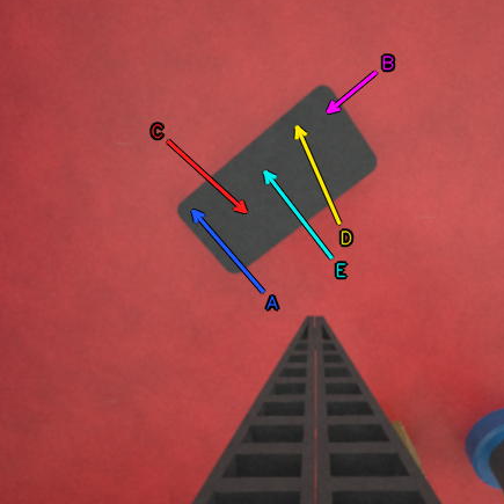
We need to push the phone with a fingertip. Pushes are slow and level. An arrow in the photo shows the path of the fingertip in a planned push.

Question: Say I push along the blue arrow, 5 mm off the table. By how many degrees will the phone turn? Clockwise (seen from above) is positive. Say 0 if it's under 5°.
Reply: 33
